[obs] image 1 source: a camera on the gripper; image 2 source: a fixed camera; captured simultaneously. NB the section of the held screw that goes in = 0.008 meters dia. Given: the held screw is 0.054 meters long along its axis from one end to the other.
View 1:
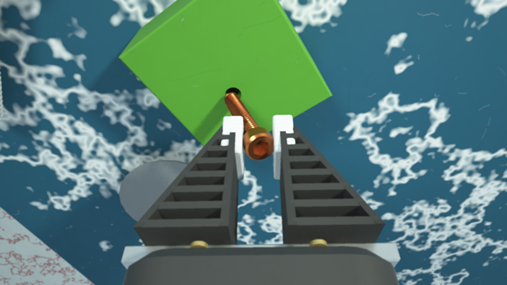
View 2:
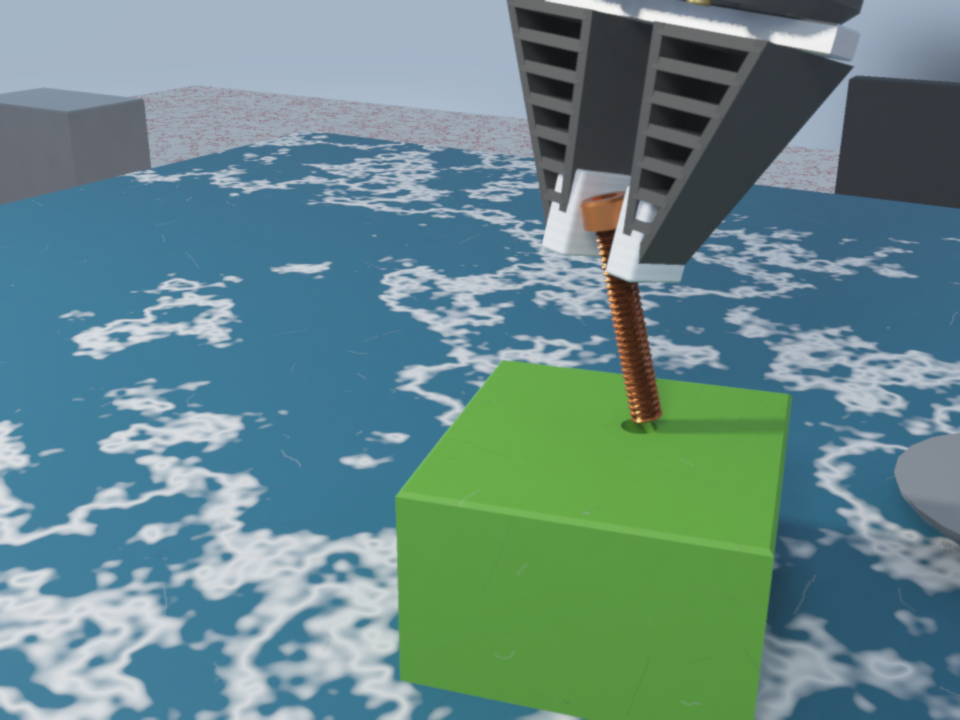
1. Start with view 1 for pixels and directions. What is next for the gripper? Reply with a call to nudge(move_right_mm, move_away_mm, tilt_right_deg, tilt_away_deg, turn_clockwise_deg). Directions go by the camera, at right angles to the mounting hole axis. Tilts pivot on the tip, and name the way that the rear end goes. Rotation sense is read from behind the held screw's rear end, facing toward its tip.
nudge(1.0, -1.5, -13, 7, 0)
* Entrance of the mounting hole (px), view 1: x=233, y=94
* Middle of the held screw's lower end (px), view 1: x=231, y=99
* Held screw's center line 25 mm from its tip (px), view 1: x=242, y=118
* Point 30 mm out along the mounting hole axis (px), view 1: x=233, y=124
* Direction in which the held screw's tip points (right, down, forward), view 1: [-0.27, -0.47, 0.84]
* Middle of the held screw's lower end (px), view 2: x=647, y=417
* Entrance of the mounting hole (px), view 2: x=639, y=426
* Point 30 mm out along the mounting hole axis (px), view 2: x=646, y=308
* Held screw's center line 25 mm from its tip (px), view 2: x=628, y=318
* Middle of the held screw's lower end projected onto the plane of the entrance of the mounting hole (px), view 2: x=646, y=426
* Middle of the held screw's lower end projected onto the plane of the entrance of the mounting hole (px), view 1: x=231, y=97

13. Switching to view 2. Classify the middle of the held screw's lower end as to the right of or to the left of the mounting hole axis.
Right
